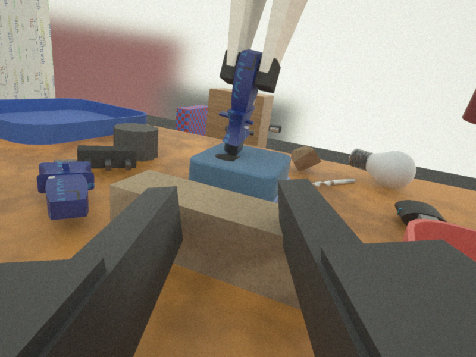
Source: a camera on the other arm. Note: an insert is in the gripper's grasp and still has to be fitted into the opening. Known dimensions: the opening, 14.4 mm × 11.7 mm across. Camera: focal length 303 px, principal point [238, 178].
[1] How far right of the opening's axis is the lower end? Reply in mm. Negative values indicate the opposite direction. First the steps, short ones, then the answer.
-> Lower end at [233, 150], opening at [228, 157]
Gap along the axis ≈ 1.2 mm
Pushed straight in, it lands at [233, 152]
Its miss has a component of 4.6 px right
Scale that way ≈ 1.69 px/mm
Offset = 4.6 / 1.69 = 2.7 mm
Answer: 2.7
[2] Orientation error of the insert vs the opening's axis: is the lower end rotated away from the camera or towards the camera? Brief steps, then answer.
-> If it were straight, the insert would be seen about 76° from end-on
It's seen about 66° from end-on
Its rear end leans 76 - 66 = 10° towards the camera, so its lower end points away from the camera
Answer: away
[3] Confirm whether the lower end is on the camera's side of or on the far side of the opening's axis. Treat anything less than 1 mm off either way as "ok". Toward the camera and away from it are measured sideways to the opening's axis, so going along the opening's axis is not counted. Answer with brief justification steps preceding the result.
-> Lower end at [233, 150], opening at [228, 157]
Gap along the axis ≈ 1.2 mm
Pushed straight in, it lands at [233, 152]
Its miss has a component of 5.0 px away from the camera
Scale that way ≈ 0.44 px/mm
Offset = 5.0 / 0.44 = 11.4 mm
Answer: far side
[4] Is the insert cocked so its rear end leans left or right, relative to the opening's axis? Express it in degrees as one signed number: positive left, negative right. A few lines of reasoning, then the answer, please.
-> Lower end at [233, 150]
50 mm back along its center line: [250, 66]
If it were straight, that would be at [244, 64]
The difference has a component of 5.6 px right
At about 1.84 px/mm, that's 5.6 / 1.84 = 3.0 mm
Its rear end leans asin(3.0 / 50) = 3° that way, so its lower end points left
Answer: -3
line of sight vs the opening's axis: 74 deg
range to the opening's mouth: 17.5 cm
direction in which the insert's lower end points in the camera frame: [-0.18, 0.85, 0.49]
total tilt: 11 deg
